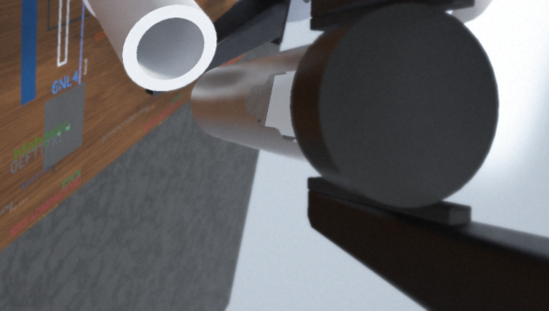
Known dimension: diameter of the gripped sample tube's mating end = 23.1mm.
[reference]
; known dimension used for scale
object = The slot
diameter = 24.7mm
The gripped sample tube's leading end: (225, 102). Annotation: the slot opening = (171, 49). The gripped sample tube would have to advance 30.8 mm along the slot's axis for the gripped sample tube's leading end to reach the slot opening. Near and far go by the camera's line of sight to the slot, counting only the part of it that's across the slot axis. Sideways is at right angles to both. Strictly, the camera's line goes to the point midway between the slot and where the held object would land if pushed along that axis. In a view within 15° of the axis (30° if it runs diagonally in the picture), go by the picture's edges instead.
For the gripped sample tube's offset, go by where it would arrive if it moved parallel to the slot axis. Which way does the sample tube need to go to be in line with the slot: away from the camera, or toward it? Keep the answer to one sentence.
It needs to go toward the camera.

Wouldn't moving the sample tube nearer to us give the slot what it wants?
Yes

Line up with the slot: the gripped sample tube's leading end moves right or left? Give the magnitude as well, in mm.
left, 4.6 mm

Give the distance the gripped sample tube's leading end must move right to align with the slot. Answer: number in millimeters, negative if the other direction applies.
-4.6

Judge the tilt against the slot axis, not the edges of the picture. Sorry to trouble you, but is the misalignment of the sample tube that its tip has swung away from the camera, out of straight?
Yes

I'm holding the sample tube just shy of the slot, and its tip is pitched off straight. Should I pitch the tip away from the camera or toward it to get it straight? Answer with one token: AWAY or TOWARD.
TOWARD
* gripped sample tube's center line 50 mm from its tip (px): (271, 103)
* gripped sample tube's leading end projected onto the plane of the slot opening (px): (191, 55)
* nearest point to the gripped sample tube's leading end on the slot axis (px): (204, 97)
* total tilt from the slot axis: 36 deg
